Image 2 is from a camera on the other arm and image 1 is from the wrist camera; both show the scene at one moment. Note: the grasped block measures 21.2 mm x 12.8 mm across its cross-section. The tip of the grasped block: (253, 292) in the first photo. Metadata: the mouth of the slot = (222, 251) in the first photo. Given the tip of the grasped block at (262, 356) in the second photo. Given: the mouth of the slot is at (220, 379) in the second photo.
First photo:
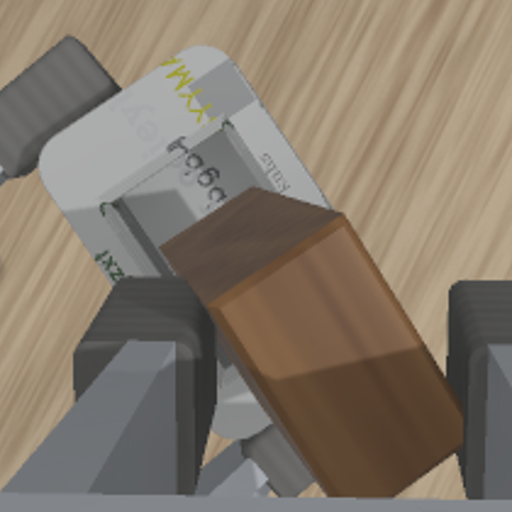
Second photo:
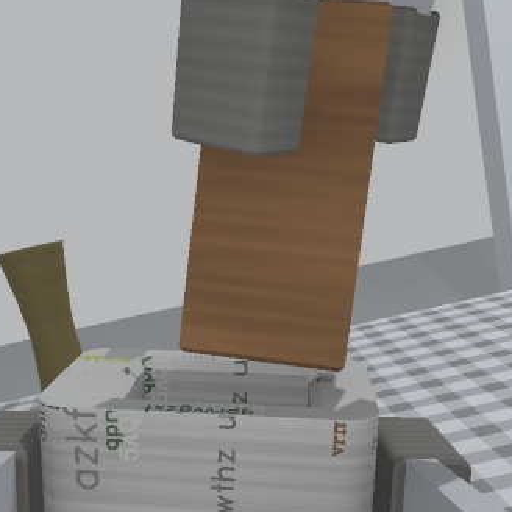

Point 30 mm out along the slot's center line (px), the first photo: (206, 292)
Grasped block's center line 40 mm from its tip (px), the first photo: (333, 360)
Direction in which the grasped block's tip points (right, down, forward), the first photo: [-0.21, 0.00, 0.98]
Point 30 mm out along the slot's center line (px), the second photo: (223, 153)
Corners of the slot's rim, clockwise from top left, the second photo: (144, 359), (308, 366), (310, 403), (119, 394)
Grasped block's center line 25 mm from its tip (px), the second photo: (285, 170)
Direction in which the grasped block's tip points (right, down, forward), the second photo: [-0.11, 0.99, 0.10]
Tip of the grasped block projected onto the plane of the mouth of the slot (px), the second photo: (262, 380)
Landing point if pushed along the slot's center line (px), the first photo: (254, 287)
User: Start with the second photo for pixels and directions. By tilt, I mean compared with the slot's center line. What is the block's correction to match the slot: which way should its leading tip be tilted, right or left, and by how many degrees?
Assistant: Right, 6 degrees
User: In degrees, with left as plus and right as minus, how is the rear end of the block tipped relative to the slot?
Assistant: -6°
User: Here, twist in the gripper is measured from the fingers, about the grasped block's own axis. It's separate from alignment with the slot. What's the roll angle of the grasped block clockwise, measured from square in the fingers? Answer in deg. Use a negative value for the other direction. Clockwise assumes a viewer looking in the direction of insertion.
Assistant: -33
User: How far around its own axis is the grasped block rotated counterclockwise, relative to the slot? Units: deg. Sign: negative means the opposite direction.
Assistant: -2
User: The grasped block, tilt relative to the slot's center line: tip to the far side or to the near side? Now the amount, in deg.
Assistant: Near side, 9°
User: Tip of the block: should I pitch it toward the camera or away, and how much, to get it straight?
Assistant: Away, 9°
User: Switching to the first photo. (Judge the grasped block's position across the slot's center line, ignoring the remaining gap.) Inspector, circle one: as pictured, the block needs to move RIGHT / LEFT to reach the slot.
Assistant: Left
